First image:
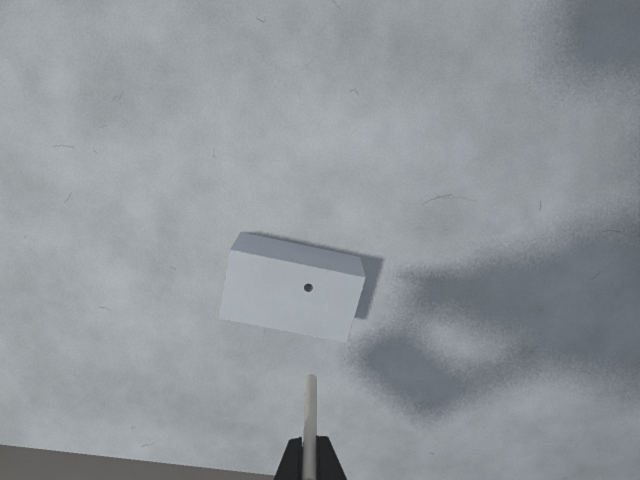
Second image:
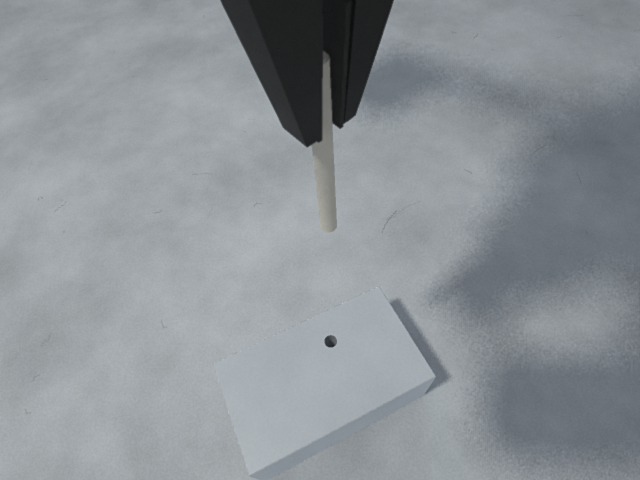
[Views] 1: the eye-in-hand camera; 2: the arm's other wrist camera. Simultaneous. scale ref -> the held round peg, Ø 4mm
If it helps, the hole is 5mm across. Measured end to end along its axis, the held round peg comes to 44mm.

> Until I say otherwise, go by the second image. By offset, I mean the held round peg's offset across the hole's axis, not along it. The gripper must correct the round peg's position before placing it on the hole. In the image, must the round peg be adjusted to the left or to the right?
To the left

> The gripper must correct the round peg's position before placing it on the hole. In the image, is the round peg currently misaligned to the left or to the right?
To the right

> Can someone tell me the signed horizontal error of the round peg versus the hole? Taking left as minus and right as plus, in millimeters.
+2.3 mm

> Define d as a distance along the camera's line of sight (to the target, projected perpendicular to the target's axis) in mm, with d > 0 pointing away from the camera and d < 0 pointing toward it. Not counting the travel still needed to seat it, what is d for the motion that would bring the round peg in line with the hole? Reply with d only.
-1.3

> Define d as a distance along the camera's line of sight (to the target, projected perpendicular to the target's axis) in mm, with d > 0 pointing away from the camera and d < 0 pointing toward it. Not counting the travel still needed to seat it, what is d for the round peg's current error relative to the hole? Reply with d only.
1.3

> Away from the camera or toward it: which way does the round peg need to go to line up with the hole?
toward
